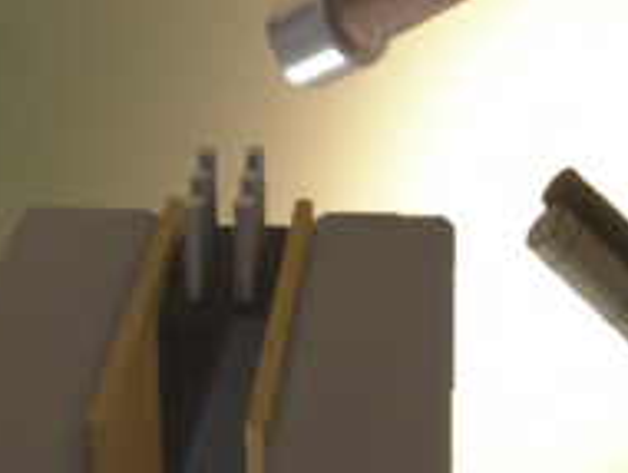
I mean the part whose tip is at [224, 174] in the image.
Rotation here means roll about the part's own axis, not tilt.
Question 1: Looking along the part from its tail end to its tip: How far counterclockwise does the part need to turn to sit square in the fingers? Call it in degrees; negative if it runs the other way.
2
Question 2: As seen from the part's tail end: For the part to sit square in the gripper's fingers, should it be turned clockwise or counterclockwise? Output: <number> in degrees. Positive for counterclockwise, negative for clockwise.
2
